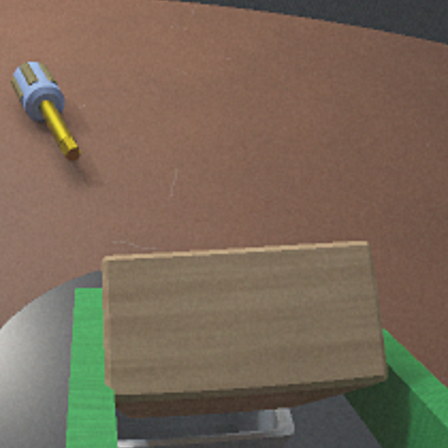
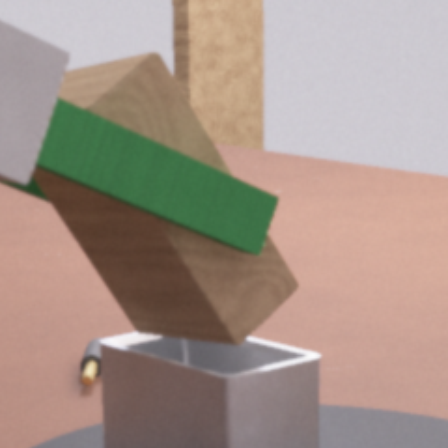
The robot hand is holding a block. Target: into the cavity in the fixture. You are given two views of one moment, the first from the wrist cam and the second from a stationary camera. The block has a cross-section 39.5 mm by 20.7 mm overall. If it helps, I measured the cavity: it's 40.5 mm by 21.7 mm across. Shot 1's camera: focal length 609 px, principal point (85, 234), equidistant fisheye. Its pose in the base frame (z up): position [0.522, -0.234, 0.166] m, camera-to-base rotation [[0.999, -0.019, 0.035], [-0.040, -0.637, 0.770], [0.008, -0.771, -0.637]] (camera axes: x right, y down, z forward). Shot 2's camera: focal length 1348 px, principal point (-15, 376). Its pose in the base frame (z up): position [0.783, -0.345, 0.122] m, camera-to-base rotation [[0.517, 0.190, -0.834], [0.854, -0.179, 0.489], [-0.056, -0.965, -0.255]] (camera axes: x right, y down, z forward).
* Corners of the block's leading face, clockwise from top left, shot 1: (127, 334), (284, 325), (291, 403), (130, 414)
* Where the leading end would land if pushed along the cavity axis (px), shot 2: (216, 349)
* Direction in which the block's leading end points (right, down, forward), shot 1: [0.11, 0.33, 0.94]
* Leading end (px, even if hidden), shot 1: (209, 370)
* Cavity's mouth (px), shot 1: (192, 394)
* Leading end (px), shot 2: (216, 312)
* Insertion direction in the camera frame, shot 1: [-0.01, 0.77, 0.64]
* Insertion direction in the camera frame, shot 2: [0.06, 0.97, 0.26]
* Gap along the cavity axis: 8.5 mm
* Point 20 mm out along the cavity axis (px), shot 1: (204, 341)
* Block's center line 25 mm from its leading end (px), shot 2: (160, 224)
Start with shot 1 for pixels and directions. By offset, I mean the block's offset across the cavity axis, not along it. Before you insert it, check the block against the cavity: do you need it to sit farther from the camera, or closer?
Closer
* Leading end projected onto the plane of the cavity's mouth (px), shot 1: (204, 391)
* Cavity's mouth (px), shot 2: (205, 348)
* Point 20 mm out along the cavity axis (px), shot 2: (204, 261)
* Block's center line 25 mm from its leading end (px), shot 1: (220, 355)
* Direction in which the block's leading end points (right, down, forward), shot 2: [0.55, 0.76, 0.35]
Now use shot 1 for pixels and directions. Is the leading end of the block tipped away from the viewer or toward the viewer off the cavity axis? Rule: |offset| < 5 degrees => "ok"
Away
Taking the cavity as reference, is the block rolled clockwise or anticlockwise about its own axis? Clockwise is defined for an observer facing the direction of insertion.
Clockwise
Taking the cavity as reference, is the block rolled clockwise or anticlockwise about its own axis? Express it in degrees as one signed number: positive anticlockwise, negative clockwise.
-3
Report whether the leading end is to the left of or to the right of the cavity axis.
Right
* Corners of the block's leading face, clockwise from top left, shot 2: (142, 334), (196, 283), (297, 289), (239, 345)
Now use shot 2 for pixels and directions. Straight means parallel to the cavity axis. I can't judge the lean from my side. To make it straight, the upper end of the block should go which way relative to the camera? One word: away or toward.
away
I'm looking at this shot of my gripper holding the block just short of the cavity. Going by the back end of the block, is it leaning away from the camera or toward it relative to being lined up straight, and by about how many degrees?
Toward the camera, 15°
